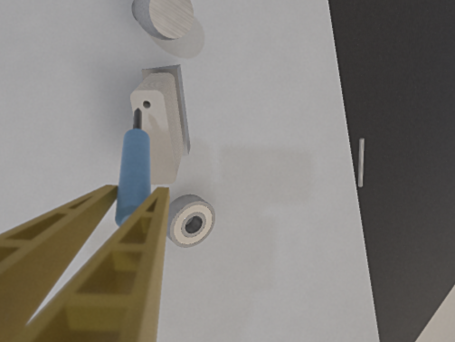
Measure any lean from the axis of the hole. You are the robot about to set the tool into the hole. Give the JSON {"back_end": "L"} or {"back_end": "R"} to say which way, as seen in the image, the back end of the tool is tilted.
{"back_end": "R"}

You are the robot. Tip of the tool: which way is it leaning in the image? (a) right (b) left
b

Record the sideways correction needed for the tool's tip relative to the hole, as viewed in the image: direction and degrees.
Right, 9°

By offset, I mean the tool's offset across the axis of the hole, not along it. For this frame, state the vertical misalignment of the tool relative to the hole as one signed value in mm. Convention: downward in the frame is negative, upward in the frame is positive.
+3.6 mm

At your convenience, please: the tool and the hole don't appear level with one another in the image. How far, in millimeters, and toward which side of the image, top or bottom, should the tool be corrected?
Toward the bottom, 3.6 mm

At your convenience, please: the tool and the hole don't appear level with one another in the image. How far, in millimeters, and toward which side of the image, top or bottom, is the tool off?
Toward the top, 3.6 mm

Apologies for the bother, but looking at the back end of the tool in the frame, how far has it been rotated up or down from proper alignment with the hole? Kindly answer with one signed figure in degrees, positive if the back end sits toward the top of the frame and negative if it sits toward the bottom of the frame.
-8°

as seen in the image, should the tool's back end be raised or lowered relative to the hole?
it should be raised.
